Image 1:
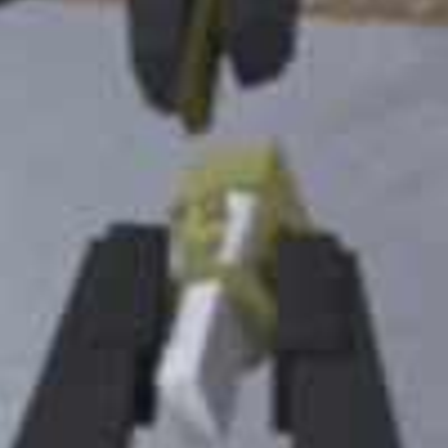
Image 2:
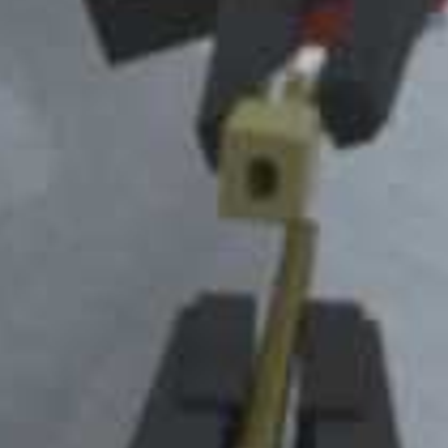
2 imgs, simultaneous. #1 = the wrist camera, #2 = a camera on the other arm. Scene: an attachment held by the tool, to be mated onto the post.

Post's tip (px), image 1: (193, 114)
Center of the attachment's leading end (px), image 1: (249, 200)
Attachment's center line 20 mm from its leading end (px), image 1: (228, 279)
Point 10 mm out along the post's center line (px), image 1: (187, 142)
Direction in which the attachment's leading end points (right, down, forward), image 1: [0.19, -0.32, 0.93]
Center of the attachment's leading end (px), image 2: (261, 179)
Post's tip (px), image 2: (301, 238)
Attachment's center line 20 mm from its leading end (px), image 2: (286, 129)
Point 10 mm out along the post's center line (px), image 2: (307, 206)
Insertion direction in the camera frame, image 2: [-0.14, 0.36, -0.92]
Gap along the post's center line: 26 mm
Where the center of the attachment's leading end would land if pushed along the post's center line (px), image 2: (240, 259)
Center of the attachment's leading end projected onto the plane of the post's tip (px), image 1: (257, 122)

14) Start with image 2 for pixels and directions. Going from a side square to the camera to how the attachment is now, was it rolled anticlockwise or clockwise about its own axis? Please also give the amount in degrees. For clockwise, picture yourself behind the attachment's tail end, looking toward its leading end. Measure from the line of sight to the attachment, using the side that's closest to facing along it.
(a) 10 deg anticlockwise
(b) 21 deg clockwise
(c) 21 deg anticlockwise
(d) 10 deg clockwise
b

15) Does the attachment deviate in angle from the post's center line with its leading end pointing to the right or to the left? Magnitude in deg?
5 deg left

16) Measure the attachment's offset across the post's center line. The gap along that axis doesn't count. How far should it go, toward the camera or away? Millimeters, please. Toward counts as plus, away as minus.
+5 mm

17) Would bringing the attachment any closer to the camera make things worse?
No

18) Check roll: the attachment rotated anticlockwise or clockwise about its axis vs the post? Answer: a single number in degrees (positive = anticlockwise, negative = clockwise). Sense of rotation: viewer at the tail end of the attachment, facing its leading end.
0

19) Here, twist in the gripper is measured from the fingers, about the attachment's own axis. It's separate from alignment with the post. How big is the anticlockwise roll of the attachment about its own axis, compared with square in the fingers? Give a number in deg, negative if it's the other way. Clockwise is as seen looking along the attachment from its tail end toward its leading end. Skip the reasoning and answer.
22

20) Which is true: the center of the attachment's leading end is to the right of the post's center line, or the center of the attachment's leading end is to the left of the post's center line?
Left
